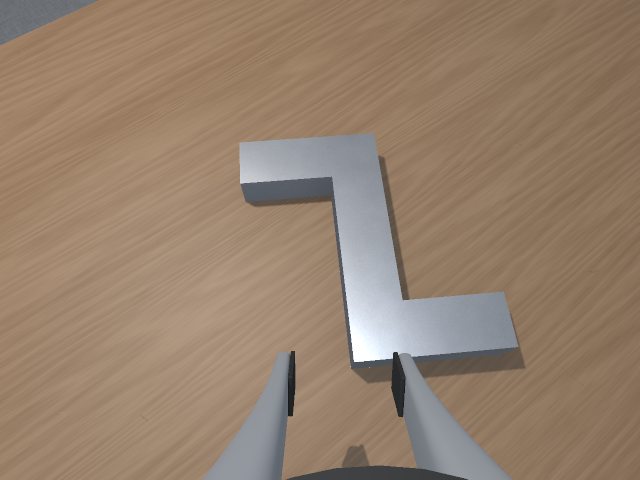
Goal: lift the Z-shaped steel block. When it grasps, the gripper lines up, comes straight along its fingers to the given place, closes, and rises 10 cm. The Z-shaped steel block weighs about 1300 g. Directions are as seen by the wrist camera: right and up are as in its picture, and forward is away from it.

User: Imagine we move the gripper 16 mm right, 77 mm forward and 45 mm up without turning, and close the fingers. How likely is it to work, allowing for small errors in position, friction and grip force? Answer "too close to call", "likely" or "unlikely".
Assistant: unlikely
